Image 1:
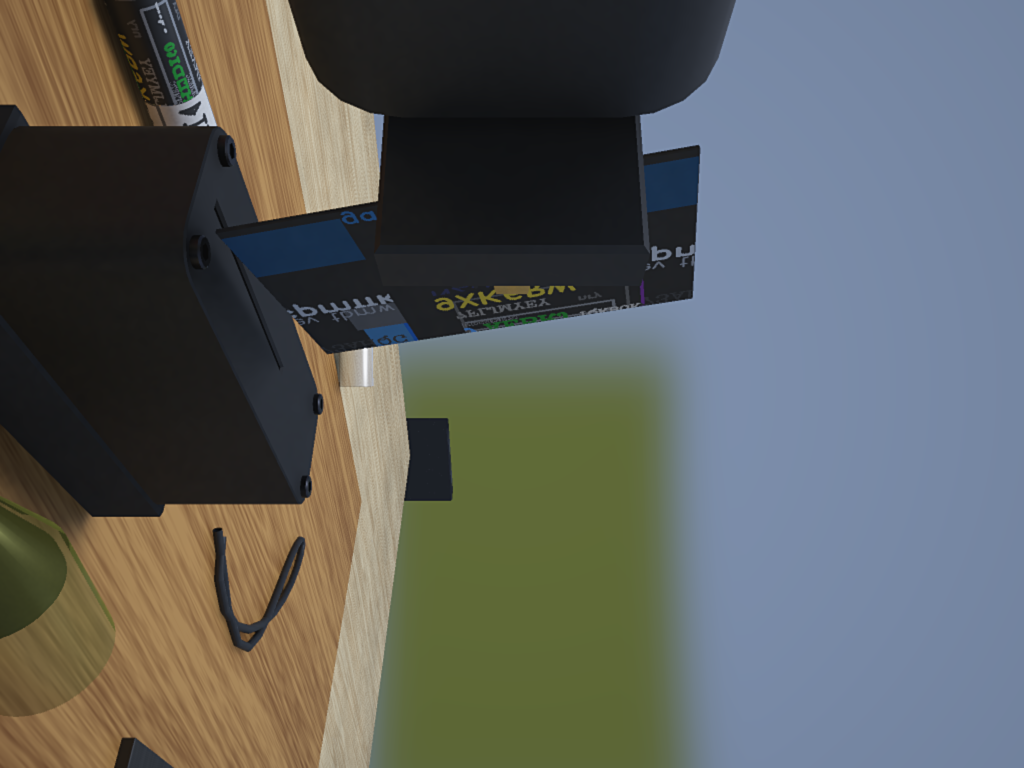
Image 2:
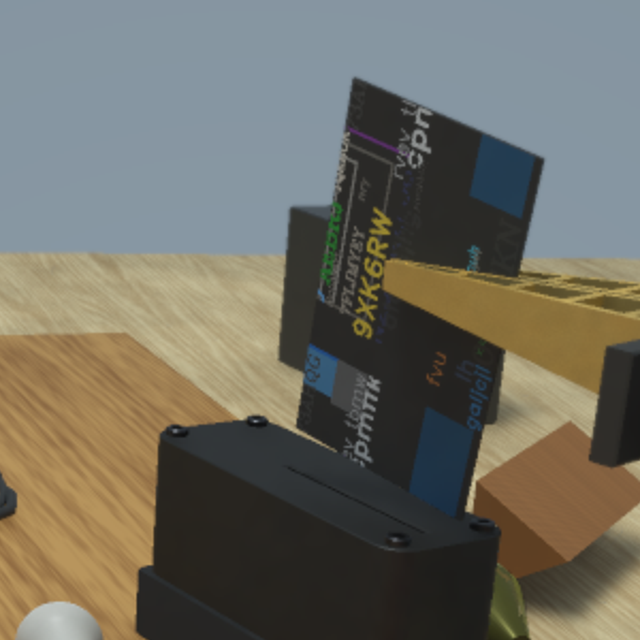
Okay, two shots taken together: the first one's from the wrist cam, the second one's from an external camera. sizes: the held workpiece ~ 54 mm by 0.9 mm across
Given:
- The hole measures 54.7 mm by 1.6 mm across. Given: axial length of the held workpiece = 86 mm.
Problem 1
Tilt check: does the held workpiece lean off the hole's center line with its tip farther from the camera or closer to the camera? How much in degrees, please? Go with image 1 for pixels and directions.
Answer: Farther, 6°
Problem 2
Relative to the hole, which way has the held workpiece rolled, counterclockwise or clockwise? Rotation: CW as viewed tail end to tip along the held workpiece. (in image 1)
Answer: Counterclockwise
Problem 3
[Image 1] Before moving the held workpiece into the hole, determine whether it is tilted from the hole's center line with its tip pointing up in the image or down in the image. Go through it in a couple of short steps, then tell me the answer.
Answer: Tip at [278, 300]
50 mm back along its center line: [514, 262]
If it were straight, that would be at [519, 300]
The difference has a component of 37.8 px up in the image
At about 4.93 px/mm, that's 37.8 / 4.93 = 7.7 mm
Its tail end leans asin(7.7 / 50) = 9° that way, so its tip points down in the image
So: Down
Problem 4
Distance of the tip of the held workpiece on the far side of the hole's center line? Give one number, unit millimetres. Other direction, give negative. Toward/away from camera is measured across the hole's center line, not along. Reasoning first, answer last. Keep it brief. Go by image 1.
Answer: Image 1: tip at [278, 300], hole at [253, 298]
Image 2: tip at [376, 473], hole at [354, 497]
Let g be the gap along the axis, d the offset away from image 1's camera, and s the offset downward in image 1
s ≈ 0.5 mm
In image 1 it looks 5.0 mm out along the axis: 0.96 g + 0.29 d = 5.0
In image 2 it looks 4.9 mm across the axis (right is positive): -0.98 d + 0.2 s = 4.9
Solving: g = 6.7 mm, d = -4.9 mm
So: -4.9
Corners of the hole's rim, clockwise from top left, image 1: [218, 205], [282, 365], [281, 371], [216, 212]
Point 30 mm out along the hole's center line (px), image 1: [393, 298]
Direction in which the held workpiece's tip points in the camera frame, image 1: [-0.98, 0.14, 0.13]
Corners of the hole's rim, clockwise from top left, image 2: [286, 466], [291, 466], [426, 530], [421, 531]
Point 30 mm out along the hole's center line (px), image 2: [366, 375]
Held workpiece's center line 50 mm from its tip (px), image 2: [415, 275]
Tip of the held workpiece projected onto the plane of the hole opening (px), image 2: [374, 500]
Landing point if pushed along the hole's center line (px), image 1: [246, 300]
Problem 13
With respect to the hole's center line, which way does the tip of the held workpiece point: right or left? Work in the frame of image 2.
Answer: Left
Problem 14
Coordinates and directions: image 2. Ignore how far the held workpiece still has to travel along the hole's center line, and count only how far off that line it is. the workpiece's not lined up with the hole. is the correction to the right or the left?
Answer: to the left
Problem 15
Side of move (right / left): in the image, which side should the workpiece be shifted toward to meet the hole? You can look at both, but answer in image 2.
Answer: Left
